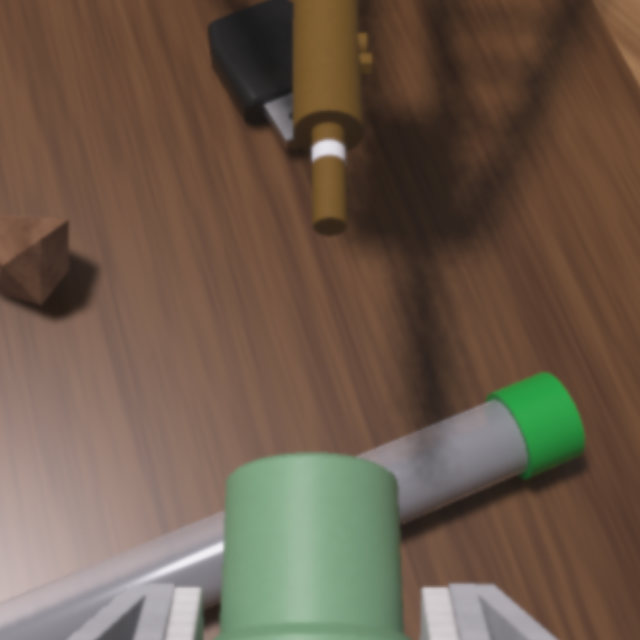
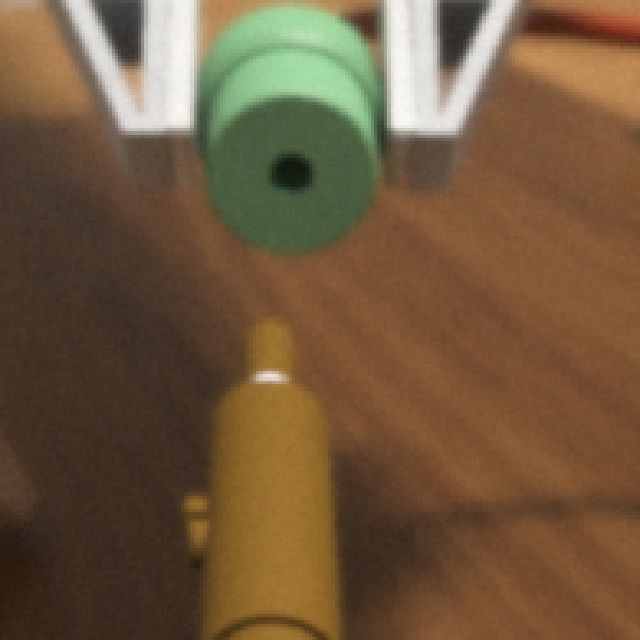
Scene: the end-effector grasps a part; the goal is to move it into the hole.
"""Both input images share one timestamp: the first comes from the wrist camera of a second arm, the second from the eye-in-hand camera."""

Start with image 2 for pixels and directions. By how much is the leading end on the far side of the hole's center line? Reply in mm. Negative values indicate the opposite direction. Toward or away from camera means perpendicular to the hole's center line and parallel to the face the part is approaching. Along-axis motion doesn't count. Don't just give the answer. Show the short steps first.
Image 2: leading end at [268, 342], hole at [291, 174]
Image 1: leading end at [329, 226], hole at [312, 480]
Let g be the gap along the axis, d the offset away from image 2's camera, and s the offset to the right in image 2
s ≈ -1.8 mm
In image 2 it looks 11.5 mm out along the axis: 0.33 g + 0.95 d + 0.02 s = 11.5
In image 1 it looks 24.5 mm out along the axis: 0.95 g - 0.31 d = 24.5
Solving: g = 26.7 mm, d = 2.9 mm
Answer: 2.9
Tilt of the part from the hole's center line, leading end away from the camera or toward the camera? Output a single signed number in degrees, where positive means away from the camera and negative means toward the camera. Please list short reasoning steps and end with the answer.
If it were straight, the part would be seen about 24° from end-on
It's seen about 28° from end-on
Its tail end leans 28 - 24 = 4° away from the camera, so its leading end points toward the camera
Answer: -4
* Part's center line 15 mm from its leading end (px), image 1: [327, 111]
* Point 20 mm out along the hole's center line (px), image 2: [294, 264]
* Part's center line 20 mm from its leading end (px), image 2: [269, 500]
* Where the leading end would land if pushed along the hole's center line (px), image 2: [269, 209]
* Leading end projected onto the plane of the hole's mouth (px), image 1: [332, 491]
